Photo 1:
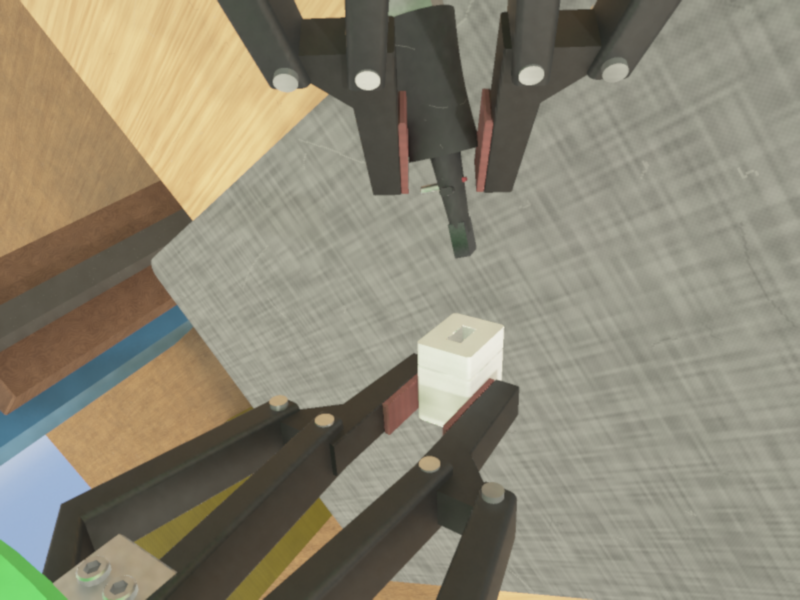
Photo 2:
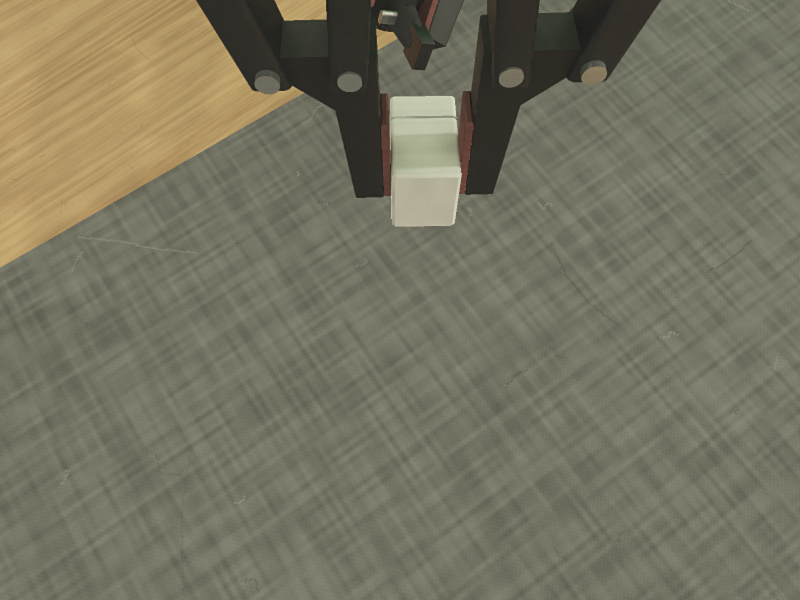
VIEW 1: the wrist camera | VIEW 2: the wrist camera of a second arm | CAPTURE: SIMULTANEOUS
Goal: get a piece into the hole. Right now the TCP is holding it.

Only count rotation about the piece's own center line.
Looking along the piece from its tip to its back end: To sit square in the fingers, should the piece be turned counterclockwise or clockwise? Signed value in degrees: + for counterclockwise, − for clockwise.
-16.1
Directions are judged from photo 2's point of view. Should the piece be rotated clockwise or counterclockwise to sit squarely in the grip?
clockwise
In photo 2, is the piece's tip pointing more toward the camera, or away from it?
toward
